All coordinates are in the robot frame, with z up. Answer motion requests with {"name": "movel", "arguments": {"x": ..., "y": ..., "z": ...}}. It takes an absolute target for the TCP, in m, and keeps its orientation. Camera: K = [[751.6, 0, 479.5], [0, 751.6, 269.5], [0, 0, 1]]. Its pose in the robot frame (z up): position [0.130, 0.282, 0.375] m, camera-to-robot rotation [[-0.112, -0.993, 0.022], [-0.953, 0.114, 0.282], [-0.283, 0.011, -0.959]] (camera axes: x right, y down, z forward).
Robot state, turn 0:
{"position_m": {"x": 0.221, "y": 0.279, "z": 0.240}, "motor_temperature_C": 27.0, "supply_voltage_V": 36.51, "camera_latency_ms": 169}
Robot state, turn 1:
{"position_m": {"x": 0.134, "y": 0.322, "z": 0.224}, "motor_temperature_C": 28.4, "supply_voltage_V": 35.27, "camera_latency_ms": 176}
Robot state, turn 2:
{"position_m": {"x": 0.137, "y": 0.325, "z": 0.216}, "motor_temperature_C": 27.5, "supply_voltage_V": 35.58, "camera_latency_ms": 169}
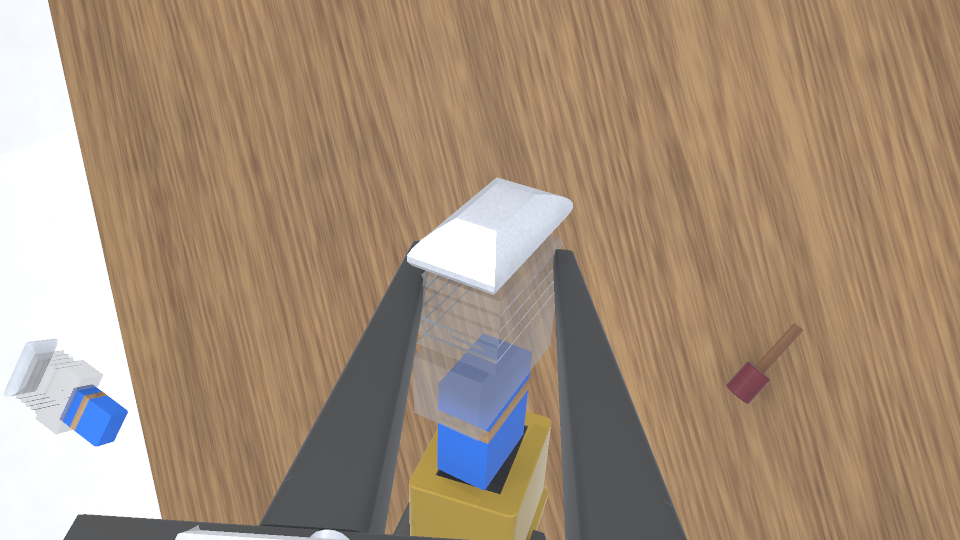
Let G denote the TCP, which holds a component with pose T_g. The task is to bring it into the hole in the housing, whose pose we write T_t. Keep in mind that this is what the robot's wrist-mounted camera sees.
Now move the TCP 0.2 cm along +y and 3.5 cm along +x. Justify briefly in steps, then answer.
Now at {"x": 0.137, "y": 0.325, "z": 0.216}
Move by {"x": 0.035, "y": 0.002, "z": 0.000}
x: 0.137 + 0.035 = 0.172
y: 0.325 + 0.002 = 0.327
z: 0.216 + 0.000 = 0.216
=> {"name": "movel", "arguments": {"x": 0.172, "y": 0.327, "z": 0.216}}
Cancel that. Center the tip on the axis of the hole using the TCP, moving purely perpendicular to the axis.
{"name": "movel", "arguments": {"x": 0.139, "y": 0.325, "z": 0.212}}
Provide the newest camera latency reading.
169 ms
